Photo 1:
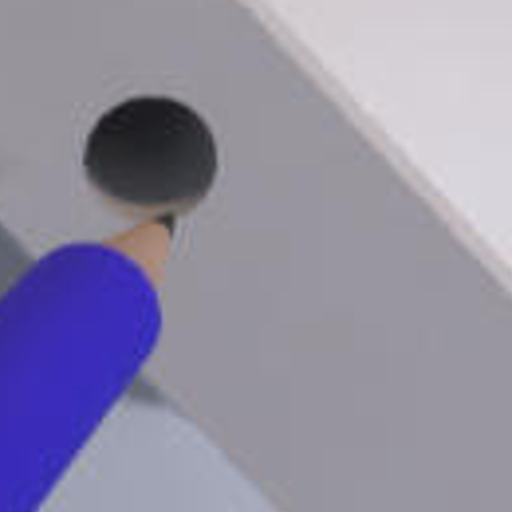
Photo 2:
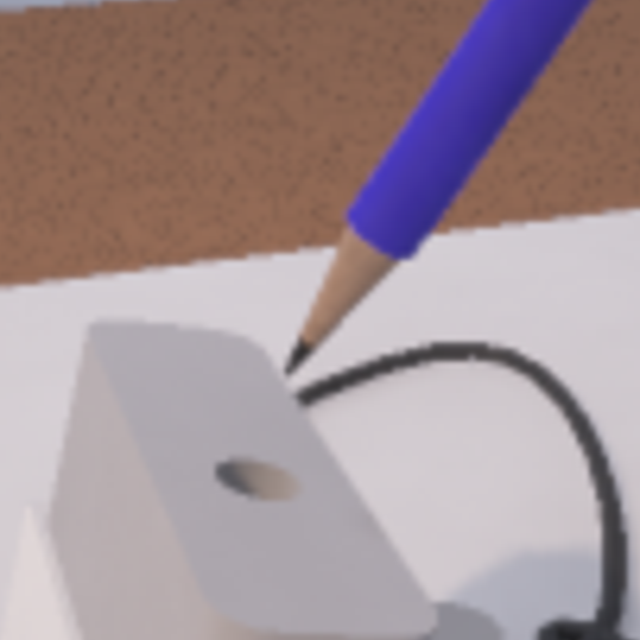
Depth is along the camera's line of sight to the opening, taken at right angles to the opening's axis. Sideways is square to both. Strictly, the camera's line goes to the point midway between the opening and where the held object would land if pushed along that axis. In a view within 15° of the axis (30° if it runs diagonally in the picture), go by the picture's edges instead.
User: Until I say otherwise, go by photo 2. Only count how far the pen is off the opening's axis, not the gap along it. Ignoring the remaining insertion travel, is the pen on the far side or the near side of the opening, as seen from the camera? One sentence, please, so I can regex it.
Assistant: It is on the far side.

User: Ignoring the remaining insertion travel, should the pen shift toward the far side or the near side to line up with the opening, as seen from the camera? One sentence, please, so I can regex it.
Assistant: It should shift toward the near side.

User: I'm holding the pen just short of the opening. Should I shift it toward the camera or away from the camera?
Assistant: I should shift it toward the camera.

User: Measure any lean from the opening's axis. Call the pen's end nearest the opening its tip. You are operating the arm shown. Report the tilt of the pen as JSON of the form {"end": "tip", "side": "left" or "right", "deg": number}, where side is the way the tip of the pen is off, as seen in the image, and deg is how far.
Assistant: {"end": "tip", "side": "left", "deg": 19}

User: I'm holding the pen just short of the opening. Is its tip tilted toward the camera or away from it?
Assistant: Away from the camera.

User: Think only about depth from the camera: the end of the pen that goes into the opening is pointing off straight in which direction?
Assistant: Away from the camera

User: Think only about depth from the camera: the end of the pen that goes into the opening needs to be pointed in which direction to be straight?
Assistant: Toward the camera
